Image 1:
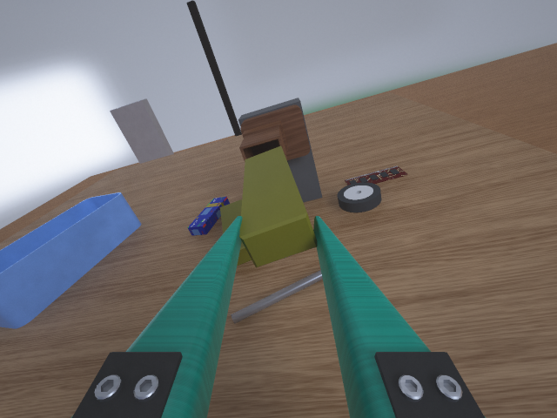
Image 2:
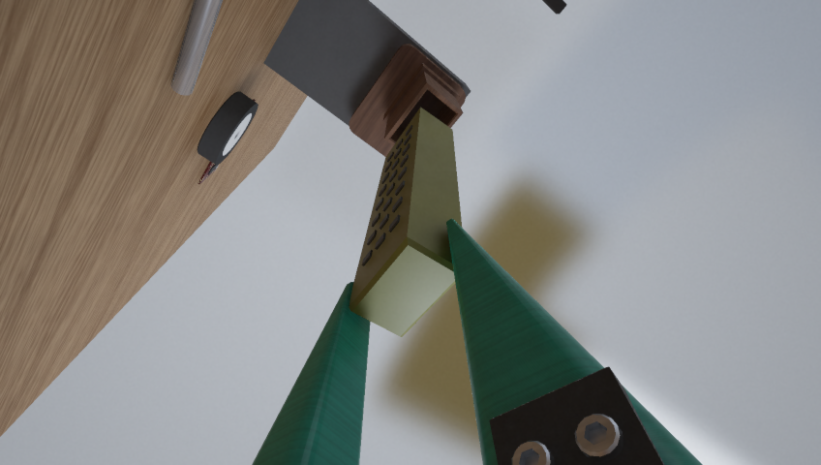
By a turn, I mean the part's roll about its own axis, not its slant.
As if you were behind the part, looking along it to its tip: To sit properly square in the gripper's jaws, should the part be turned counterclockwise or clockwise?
Clockwise

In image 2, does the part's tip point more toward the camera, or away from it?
Away

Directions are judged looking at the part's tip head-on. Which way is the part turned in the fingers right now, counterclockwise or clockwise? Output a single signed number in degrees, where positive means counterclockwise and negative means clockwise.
-20
